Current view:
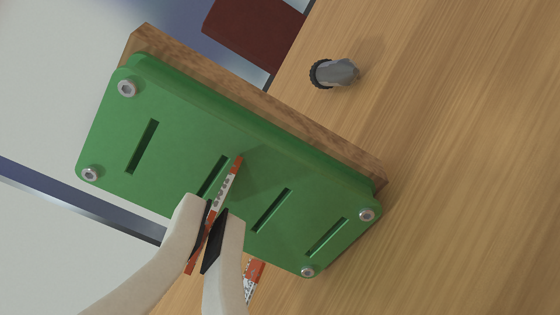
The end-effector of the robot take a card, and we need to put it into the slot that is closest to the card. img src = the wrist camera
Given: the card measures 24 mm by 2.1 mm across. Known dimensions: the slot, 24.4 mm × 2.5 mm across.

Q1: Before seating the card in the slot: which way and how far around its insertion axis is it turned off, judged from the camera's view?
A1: counterclockwise 9°
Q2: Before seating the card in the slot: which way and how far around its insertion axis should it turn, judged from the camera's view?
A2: clockwise 9°
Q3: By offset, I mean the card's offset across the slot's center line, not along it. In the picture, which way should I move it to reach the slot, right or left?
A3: left
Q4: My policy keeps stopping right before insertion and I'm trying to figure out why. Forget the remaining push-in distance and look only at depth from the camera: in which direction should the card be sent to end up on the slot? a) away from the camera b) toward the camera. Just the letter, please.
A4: a
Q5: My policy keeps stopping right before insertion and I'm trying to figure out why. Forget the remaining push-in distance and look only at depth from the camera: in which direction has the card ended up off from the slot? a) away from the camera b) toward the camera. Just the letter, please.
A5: b
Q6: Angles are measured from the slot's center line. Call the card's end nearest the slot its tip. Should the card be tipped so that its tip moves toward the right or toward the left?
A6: Its tip should move toward the left.
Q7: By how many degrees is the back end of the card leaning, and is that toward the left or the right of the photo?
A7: 7°, toward the left.
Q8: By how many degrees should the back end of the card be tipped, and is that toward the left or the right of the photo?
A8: 7°, toward the right.
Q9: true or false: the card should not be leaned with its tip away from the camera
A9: true
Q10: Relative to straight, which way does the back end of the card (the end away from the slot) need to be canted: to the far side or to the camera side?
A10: Far side
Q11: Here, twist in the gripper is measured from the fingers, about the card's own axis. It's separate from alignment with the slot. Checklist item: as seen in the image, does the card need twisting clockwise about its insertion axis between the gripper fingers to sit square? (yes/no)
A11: Yes
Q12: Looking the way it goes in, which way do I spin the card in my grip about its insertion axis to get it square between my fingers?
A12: Clockwise
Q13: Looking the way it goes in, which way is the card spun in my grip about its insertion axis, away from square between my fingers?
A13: Counterclockwise
